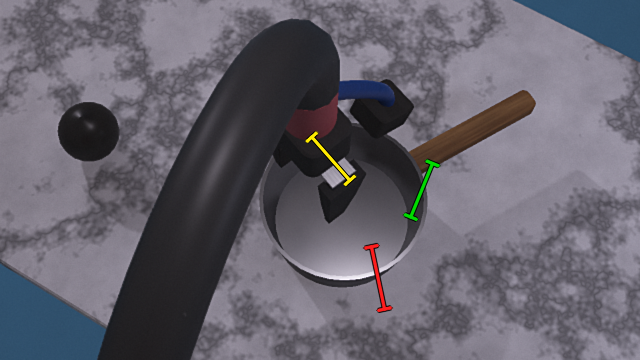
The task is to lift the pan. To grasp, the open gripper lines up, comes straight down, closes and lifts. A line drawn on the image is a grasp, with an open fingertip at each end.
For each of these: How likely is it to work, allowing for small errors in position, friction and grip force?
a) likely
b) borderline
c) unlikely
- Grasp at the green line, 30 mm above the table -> c
